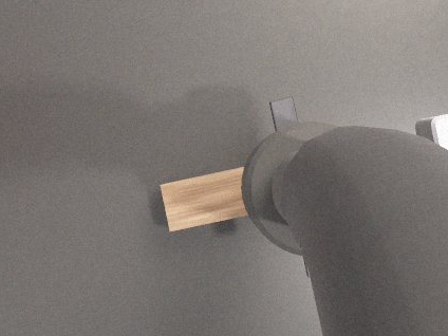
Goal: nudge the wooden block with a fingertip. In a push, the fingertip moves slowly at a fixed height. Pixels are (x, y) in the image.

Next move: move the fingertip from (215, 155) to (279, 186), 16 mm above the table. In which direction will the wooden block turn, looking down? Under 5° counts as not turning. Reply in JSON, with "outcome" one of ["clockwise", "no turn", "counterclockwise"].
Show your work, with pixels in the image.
In the image, it goes mostly right.
The center of mass is at (213, 197).
The push's line passes above the center of mass.
Pushing right, above the center of mass, turns it clockwise.
Answer: {"outcome": "clockwise"}
